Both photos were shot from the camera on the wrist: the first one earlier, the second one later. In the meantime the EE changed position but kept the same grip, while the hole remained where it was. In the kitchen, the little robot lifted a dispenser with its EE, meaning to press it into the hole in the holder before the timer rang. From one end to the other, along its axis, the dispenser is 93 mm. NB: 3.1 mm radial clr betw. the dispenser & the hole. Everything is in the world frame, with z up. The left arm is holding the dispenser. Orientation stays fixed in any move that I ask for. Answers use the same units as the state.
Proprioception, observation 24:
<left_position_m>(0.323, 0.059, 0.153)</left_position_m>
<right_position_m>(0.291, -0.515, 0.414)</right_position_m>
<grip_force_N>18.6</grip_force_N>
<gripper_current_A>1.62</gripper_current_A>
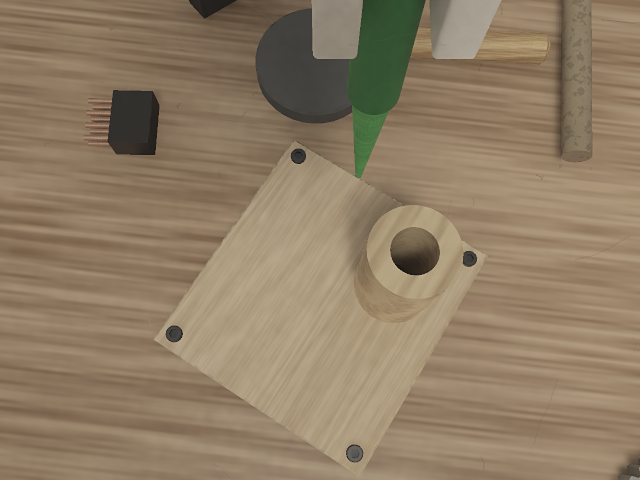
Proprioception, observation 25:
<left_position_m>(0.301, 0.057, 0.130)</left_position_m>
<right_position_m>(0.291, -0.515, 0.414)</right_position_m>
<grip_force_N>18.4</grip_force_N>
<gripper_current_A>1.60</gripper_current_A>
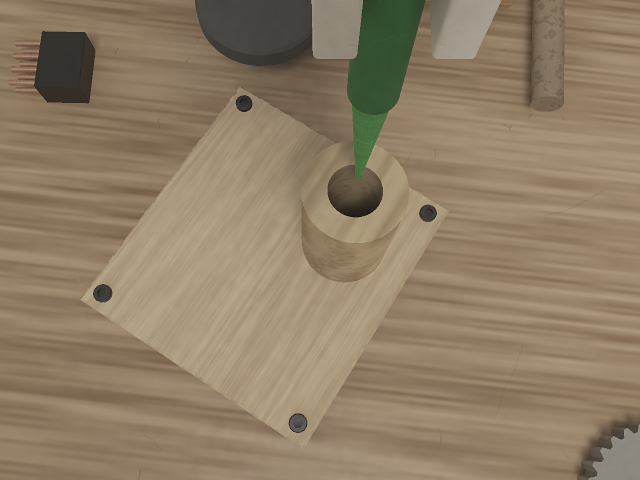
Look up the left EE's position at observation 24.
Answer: (0.323, 0.059, 0.153)
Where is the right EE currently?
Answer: (0.291, -0.515, 0.414)
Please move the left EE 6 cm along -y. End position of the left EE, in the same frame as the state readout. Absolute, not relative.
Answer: (0.301, -0.003, 0.130)
